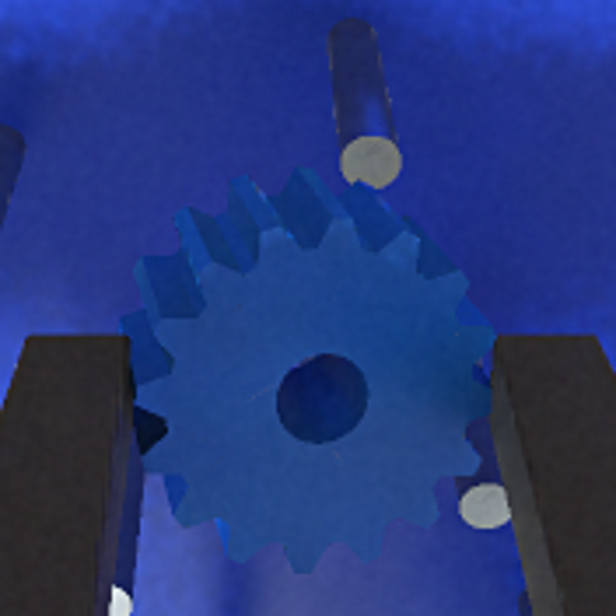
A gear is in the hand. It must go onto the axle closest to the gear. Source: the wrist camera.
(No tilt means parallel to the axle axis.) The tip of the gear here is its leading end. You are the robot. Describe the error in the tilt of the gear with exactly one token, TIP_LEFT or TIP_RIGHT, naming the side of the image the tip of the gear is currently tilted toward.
TIP_LEFT

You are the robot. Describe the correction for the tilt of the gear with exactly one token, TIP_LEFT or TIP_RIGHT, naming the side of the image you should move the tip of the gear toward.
TIP_RIGHT

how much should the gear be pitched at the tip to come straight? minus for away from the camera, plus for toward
+11°

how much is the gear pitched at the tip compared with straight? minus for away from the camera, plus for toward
-11°

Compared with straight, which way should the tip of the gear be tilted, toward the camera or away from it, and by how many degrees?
Toward the camera, 11°

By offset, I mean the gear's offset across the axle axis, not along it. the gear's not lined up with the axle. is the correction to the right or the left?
to the right

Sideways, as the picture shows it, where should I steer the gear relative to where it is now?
Further right

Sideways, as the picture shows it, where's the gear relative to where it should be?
Too far left

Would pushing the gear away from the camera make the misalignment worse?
No

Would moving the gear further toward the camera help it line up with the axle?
No

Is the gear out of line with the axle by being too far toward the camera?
Yes
